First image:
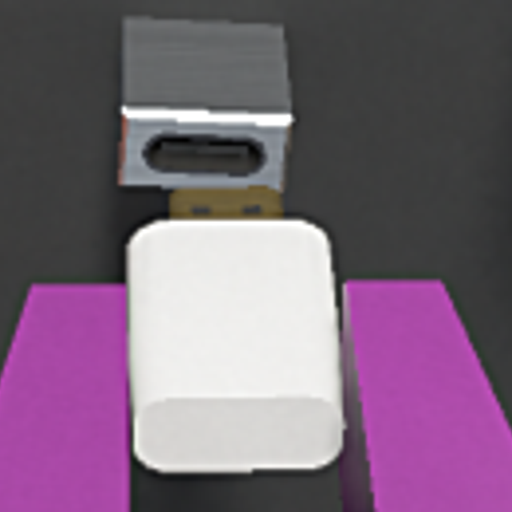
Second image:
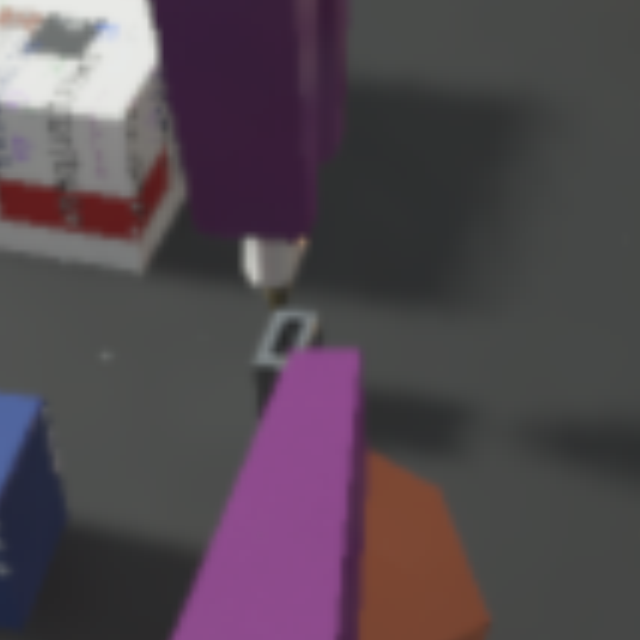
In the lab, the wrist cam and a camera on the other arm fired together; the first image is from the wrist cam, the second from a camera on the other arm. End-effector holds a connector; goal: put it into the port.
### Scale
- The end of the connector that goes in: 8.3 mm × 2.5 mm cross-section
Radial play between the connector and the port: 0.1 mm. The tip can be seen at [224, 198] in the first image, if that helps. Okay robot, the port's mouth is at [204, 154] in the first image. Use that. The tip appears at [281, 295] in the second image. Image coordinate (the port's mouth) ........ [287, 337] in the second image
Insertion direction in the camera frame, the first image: [-0.02, -0.51, 0.86]
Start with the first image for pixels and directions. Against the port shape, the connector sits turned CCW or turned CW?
CCW
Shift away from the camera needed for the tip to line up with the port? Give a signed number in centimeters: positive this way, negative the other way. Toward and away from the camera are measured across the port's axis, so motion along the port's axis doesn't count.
0.08
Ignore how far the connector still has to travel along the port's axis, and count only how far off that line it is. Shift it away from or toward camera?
Away
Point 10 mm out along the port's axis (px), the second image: [283, 286]
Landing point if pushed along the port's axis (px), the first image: [221, 144]
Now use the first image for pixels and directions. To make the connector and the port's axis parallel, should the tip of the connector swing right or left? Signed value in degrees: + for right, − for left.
0
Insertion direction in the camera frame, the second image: [-0.02, 0.81, 0.58]
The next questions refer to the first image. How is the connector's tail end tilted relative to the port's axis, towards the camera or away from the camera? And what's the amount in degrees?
0°
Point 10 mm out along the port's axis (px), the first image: [208, 231]
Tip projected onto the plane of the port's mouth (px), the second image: [283, 331]
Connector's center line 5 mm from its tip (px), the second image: [279, 269]
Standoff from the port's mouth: 0.71 cm
